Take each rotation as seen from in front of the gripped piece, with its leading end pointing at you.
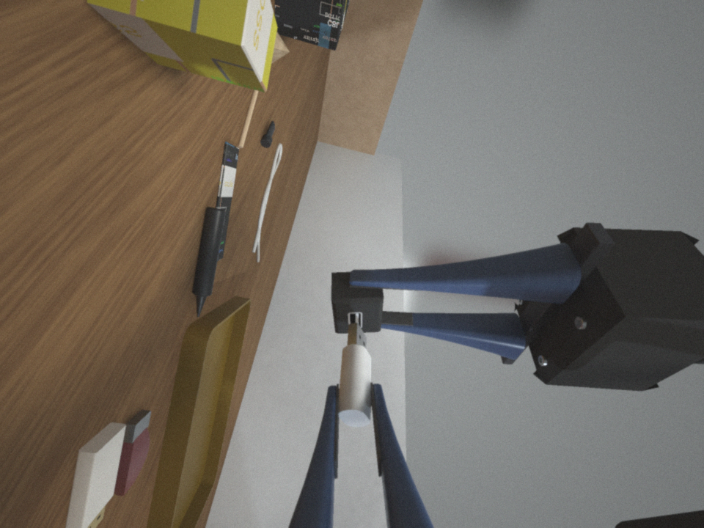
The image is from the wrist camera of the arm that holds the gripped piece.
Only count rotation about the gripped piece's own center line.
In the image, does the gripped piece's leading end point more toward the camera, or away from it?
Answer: Away
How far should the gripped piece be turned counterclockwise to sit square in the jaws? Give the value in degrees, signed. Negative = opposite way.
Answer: 19.9
